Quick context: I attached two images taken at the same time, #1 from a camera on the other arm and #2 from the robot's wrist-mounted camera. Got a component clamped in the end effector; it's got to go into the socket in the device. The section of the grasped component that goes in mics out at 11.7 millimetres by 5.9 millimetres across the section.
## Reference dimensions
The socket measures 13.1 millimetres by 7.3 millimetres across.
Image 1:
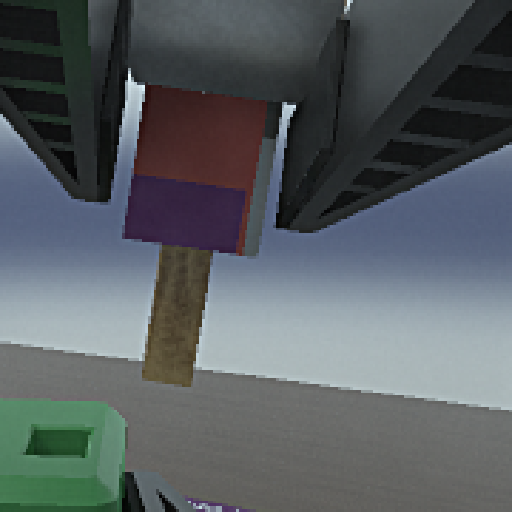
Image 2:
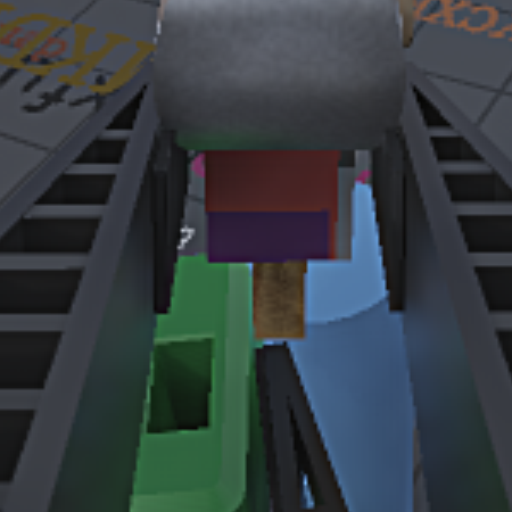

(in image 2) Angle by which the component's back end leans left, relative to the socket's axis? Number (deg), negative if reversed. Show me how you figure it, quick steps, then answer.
Tip at [279, 301]
30 mm back along its center line: [279, 104]
If it were straight, that would be at [241, 106]
The difference has a component of 36.8 px right
At about 9.37 px/mm, that's 36.8 / 9.37 = 3.9 mm
Its back end leans asin(3.9 / 30) = 7° that way, so its tip points left
Answer: -7
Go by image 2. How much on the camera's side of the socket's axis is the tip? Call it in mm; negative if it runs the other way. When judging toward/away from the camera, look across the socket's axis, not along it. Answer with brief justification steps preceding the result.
Image 2: tip at [279, 301], socket at [180, 381]
Image 1: tip at [166, 373], socket at [58, 440]
Let g be the gap along the axis, d the offset away from image 2's camera, and s the offset to the right in image 2
s ≈ 13.4 mm
In image 2 it looks 5.3 mm out along the axis: 0.66 g + 0.75 d - 0.04 s = 5.3
In image 1 it looks 8.2 mm out along the axis: 0.96 g + 0.27 d + 0.03 s = 8.2
Solving: g = 7.9 mm, d = 0.8 mm
Answer: -0.8
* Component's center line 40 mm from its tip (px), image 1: [218, 44]
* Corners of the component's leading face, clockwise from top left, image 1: [144, 360], [188, 367], [190, 387], [142, 379]
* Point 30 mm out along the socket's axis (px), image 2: [133, 196]
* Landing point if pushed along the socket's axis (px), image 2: [288, 347]
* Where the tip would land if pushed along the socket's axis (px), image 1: [165, 435]
